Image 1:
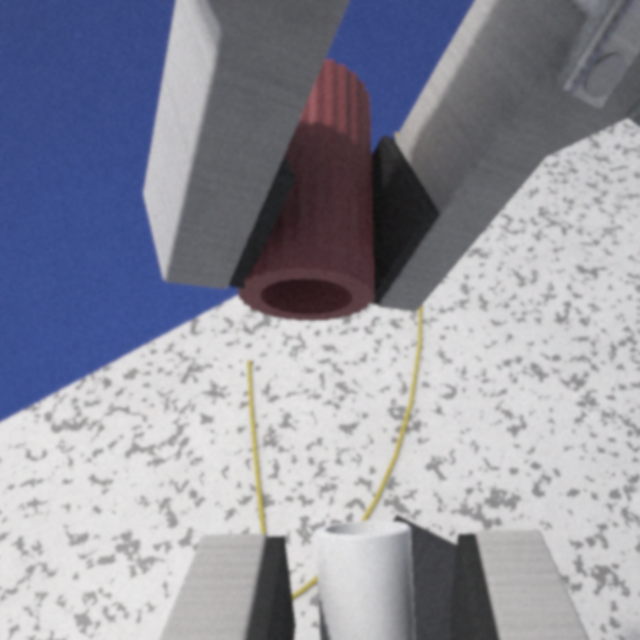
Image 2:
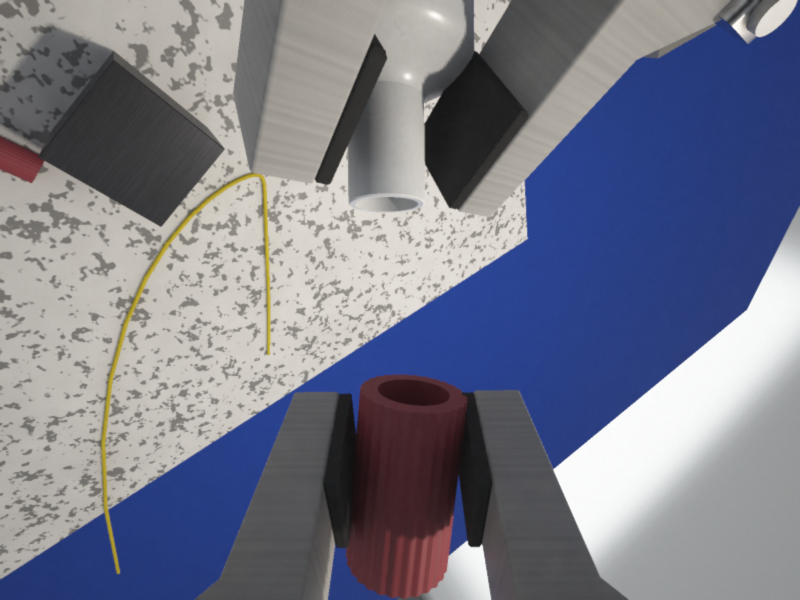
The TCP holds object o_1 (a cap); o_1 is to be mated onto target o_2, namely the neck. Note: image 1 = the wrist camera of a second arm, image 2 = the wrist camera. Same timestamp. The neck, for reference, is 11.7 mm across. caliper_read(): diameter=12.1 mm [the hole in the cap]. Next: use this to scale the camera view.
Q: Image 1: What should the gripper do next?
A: Swing the cap's rear end 8.9° closer to the camera, pivoting on its leading end. Shift the cap 6 mm right and 3 mm closer to the camera. Then slide it straight on.
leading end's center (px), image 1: (306, 297)
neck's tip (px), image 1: (363, 527)
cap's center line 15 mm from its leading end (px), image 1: (307, 196)
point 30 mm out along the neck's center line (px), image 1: (353, 290)
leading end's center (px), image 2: (413, 391)
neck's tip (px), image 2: (386, 204)
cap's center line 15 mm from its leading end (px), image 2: (405, 475)
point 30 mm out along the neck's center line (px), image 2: (389, 401)
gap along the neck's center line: 30 mm
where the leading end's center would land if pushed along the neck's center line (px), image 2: (411, 212)
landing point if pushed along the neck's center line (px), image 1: (314, 527)
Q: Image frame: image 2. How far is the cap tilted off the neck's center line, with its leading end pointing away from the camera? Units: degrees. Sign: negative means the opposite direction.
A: -6.6
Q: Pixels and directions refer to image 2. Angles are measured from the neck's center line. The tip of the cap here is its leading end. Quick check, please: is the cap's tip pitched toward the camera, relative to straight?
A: Yes
